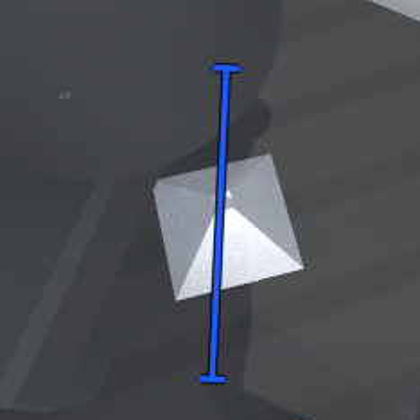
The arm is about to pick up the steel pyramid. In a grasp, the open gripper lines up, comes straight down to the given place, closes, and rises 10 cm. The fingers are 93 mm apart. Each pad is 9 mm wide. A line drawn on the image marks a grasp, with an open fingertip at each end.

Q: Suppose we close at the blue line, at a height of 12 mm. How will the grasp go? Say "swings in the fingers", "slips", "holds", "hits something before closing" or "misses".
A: slips
